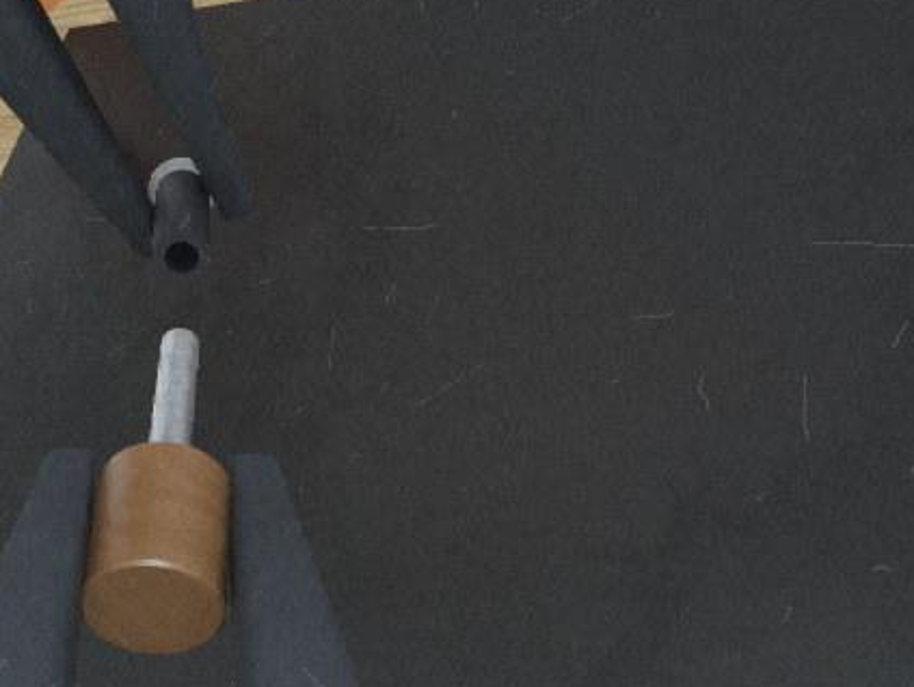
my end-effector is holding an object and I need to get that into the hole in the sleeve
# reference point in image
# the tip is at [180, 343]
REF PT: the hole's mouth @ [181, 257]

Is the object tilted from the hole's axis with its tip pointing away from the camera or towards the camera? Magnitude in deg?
towards, 3°
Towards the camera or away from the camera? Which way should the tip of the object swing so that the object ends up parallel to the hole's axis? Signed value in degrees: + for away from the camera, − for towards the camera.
3
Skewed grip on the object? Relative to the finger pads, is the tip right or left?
right
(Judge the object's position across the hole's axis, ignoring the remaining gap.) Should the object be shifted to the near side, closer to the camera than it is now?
No
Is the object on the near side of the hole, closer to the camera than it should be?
Yes
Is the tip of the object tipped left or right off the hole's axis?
right
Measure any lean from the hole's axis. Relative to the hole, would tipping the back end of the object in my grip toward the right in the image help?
Yes
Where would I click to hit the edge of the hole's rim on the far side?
[181, 273]
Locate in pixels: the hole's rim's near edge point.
[181, 241]
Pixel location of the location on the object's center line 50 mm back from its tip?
[154, 593]
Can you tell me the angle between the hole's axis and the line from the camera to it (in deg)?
28°
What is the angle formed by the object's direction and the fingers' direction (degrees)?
8°
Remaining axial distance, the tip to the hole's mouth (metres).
0.0300 m
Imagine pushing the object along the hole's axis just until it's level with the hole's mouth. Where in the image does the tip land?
[181, 249]
